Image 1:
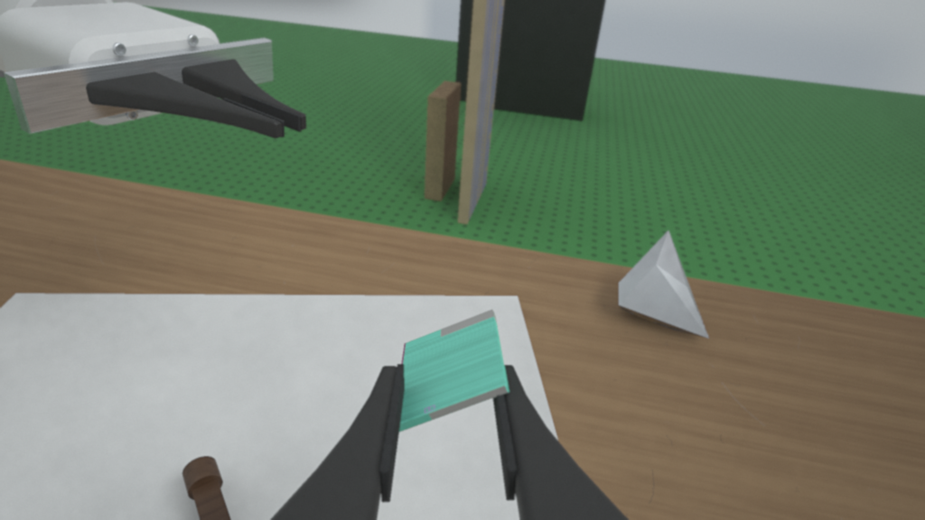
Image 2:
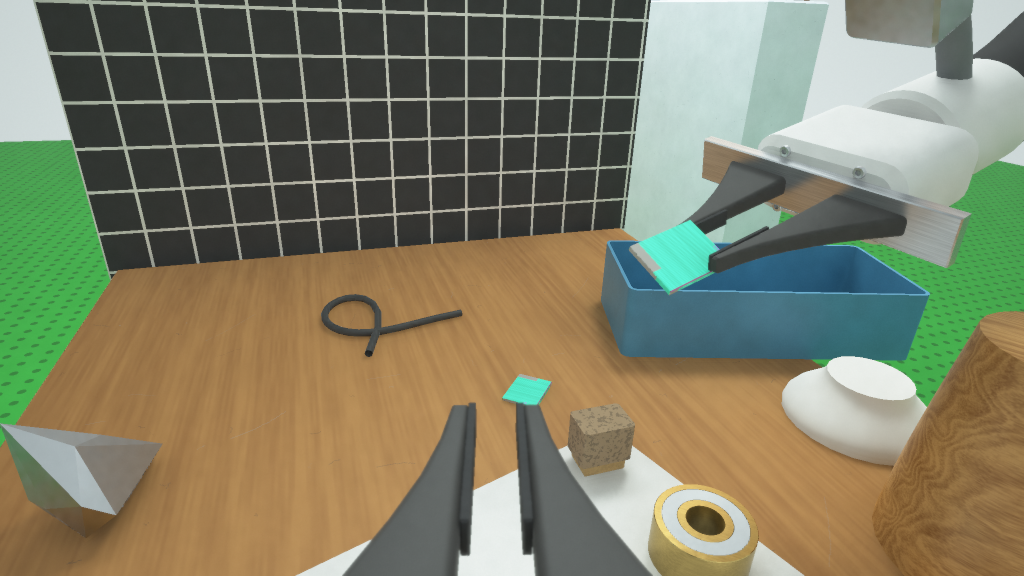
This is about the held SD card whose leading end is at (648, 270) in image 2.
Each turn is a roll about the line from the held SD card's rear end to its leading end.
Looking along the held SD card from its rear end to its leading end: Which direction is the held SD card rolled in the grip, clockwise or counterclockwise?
counterclockwise
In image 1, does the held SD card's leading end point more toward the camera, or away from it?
away
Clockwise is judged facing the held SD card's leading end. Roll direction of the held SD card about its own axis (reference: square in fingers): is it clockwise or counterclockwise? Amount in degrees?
23.5° clockwise
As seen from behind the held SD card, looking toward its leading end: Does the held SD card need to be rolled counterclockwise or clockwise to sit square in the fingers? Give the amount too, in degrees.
23.5° clockwise
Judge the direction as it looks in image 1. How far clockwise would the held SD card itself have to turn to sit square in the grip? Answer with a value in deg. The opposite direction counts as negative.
+23.5
